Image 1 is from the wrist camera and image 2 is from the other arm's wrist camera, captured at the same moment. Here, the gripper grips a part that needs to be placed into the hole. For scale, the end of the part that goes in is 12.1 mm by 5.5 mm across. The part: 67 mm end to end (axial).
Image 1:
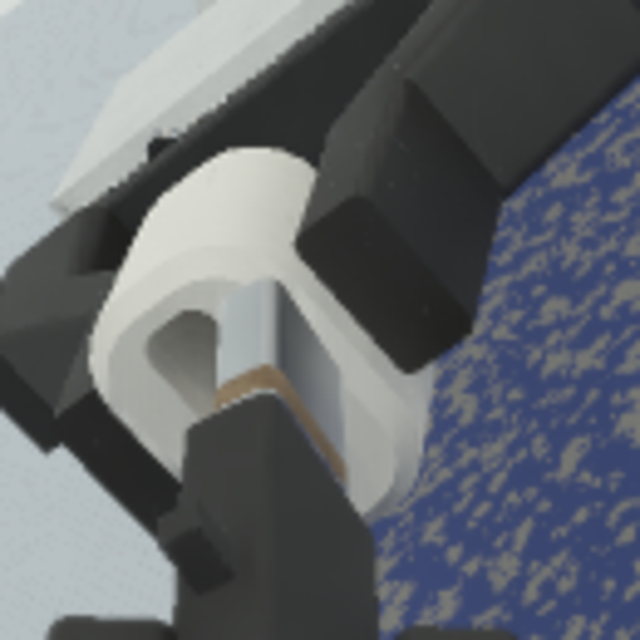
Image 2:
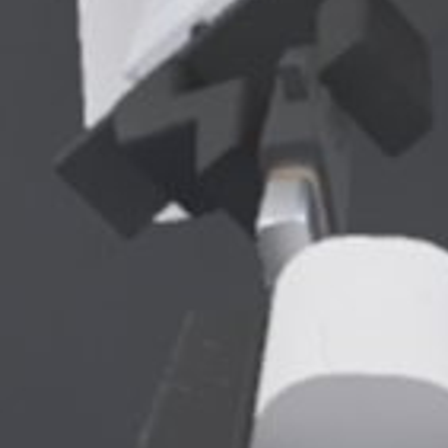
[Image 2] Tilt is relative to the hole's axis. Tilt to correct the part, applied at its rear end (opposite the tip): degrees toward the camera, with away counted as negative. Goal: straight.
10°
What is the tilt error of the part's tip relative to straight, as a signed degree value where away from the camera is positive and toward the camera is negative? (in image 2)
-10°
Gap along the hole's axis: 5.9 mm
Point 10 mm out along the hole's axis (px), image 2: [379, 266]
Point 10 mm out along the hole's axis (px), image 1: [201, 438]
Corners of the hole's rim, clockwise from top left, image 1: [133, 347], [196, 299], [305, 418], [242, 463]
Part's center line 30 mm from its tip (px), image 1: [281, 572]
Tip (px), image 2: [291, 272]
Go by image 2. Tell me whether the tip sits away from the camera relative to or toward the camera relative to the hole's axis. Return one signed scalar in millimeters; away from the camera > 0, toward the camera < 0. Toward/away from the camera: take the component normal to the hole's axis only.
-0.8
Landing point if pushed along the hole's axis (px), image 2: [286, 302]
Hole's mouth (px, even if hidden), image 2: [376, 318]
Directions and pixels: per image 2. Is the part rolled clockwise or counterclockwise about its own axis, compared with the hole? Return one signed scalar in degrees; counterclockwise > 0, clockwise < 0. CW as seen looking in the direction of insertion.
-11
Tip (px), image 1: [282, 340]
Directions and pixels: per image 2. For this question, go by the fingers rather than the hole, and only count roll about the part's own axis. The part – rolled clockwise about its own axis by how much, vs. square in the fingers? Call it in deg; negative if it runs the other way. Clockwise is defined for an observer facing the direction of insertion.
-31
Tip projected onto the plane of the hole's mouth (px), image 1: [291, 309]
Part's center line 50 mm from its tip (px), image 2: [312, 134]
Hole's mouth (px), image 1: [220, 383]
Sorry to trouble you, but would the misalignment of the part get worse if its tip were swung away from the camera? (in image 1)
No
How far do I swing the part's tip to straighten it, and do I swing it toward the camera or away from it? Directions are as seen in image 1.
5°, away from the camera
